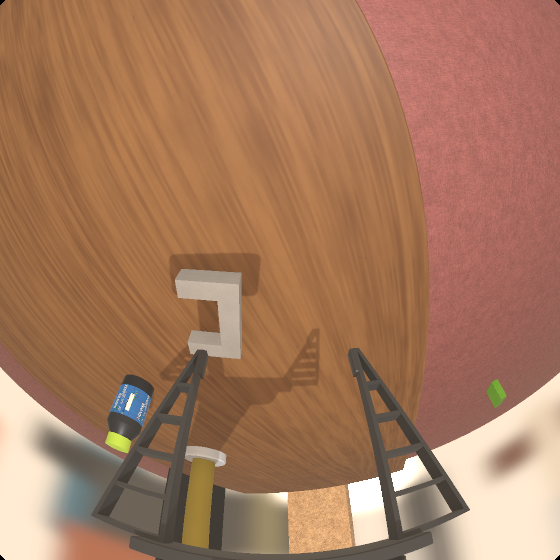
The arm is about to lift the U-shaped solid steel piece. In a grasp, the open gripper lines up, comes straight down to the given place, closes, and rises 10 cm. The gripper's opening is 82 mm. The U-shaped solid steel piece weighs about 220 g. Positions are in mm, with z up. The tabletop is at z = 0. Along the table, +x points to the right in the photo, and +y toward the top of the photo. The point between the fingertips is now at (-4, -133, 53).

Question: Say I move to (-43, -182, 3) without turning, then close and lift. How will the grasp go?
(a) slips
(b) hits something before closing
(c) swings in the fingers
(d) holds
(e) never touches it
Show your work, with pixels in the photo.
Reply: Open fingertips: (188, 343) and (280, 345)
Their height above the table: 3 mm
Way in: clear.
The fingers overlap it by 11 mm from their tips.
Width at the pads: 43 mm
Once gripped, the pads press on it head-on.
Weight: about 220 g
Center of mass: (218, 318), 37 mm horizontally from the middle of where it's gripped
The pads can hold that.
Answer: d
